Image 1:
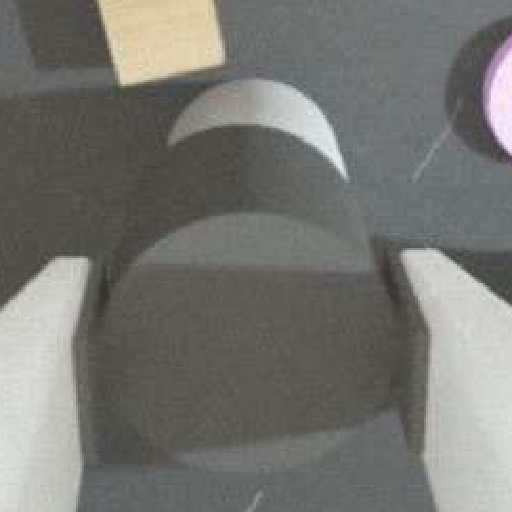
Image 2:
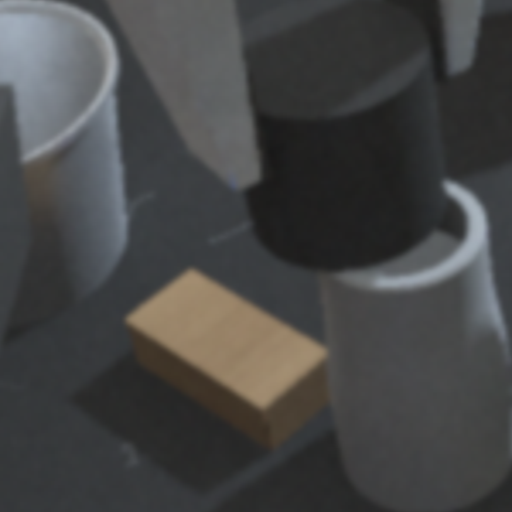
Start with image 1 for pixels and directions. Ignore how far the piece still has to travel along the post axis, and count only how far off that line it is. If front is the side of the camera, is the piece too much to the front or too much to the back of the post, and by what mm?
Too much to the front, 9 mm.

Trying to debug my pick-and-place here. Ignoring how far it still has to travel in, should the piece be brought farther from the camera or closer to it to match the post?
Farther

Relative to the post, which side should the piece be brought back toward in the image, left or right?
Right

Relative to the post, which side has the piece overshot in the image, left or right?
Left

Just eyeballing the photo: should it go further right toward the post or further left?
It should go further right.
